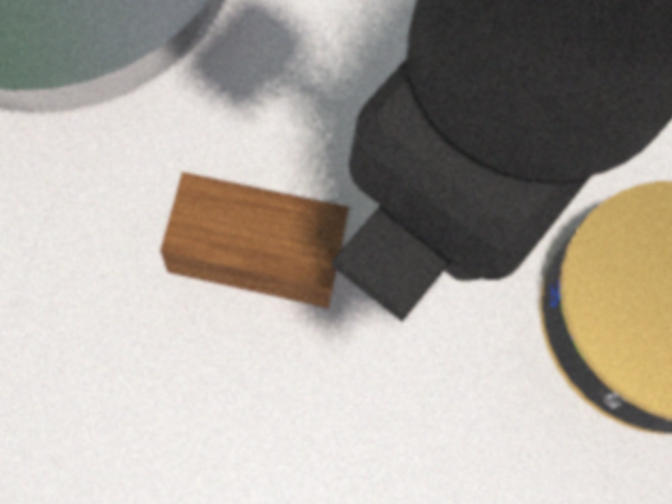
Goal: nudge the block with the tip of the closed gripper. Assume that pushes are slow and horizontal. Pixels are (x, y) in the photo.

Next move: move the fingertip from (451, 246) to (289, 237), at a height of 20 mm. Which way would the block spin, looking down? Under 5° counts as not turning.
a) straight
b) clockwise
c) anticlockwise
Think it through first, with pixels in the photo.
In the photo, it goes mostly left.
The center of mass is at (256, 240). Projected to the push's height, it's at (255, 235).
The push's line passes through the center of mass.
Pushing left, through the center of mass, slides it with almost no turn.
Answer: a
